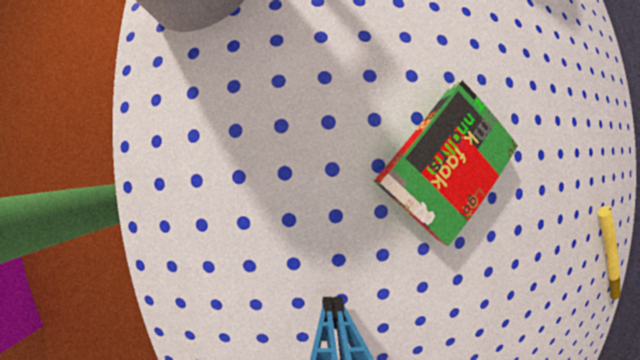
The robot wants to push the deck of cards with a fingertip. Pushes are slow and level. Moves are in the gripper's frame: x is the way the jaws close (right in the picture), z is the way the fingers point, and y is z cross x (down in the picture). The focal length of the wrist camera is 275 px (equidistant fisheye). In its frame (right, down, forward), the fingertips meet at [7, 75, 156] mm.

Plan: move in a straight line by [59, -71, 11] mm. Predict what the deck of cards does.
It slides along with almost no turn.

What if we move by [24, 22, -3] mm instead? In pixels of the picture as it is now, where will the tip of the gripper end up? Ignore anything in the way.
[367, 330]

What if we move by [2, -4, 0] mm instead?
[336, 297]

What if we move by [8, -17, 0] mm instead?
[346, 280]

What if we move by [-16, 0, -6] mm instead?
[305, 307]
